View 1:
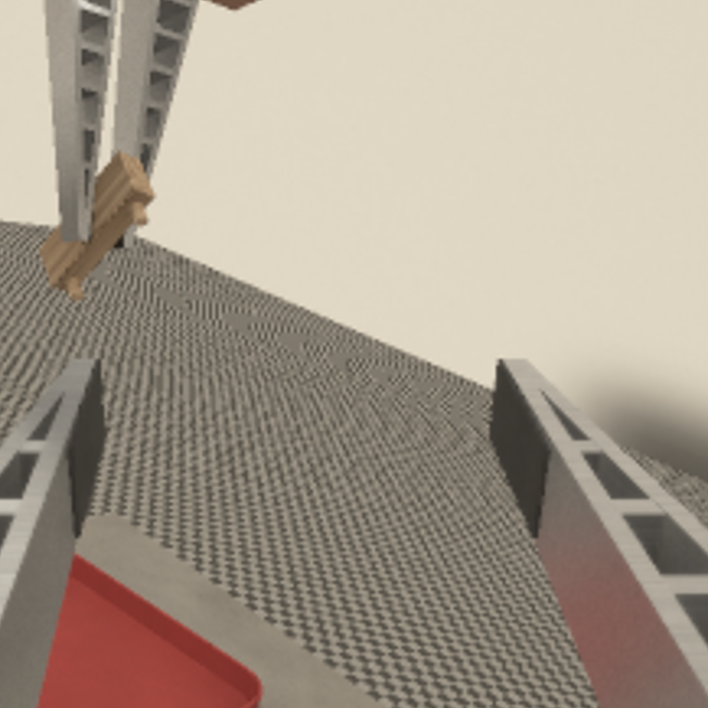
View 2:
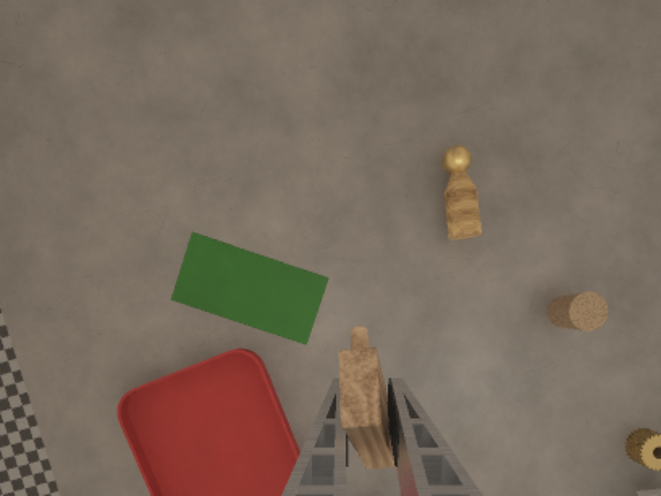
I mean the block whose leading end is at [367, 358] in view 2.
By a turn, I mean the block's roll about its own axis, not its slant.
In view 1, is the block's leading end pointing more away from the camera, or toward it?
toward
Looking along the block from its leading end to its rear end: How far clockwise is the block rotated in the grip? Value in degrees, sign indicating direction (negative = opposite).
10
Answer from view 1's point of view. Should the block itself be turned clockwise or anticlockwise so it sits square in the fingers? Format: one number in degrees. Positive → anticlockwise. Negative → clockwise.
10
